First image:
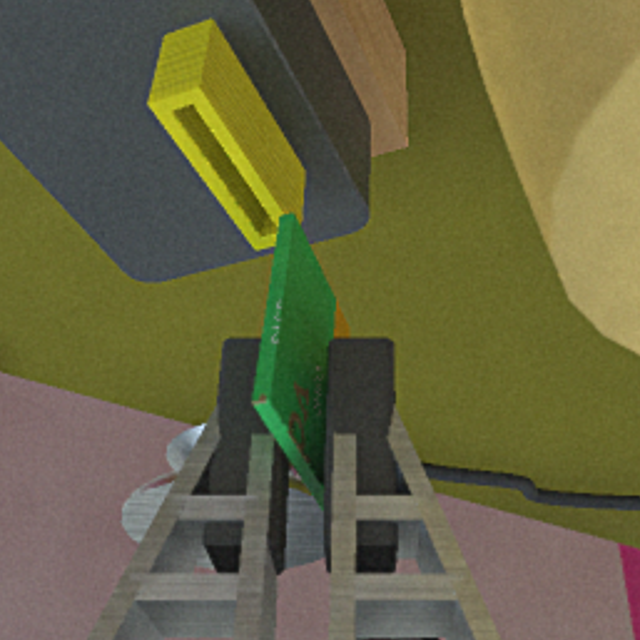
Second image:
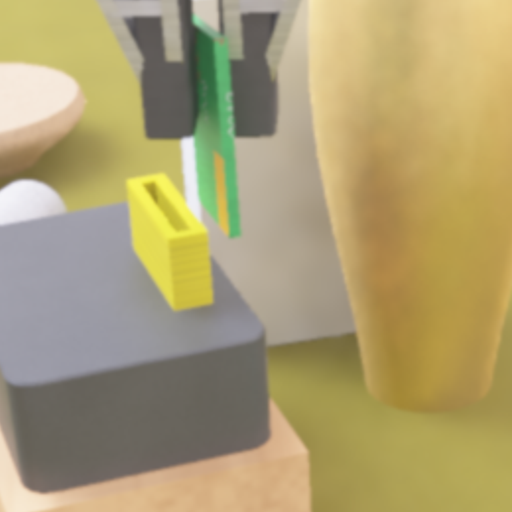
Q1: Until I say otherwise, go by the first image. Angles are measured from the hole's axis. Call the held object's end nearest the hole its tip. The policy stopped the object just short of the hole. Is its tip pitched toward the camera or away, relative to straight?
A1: Its tip is pitched away from the camera.

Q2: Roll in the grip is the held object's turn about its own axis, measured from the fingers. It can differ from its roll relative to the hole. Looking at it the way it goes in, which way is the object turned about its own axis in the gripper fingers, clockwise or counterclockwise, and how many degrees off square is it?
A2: 18° counterclockwise

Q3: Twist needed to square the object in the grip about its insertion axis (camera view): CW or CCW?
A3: CW

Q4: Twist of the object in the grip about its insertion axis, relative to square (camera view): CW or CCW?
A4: CCW

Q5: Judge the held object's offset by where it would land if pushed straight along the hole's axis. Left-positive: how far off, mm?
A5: -13 mm

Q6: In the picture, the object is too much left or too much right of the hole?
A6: Too much right

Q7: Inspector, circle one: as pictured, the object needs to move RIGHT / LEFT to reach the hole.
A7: Left

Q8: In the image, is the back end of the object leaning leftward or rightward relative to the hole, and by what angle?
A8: Leftward, 2°

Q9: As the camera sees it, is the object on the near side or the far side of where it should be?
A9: the far side

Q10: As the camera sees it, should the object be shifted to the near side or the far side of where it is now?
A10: the near side

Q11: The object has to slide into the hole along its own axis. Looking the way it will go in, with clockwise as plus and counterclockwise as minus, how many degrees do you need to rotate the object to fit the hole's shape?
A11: -4°
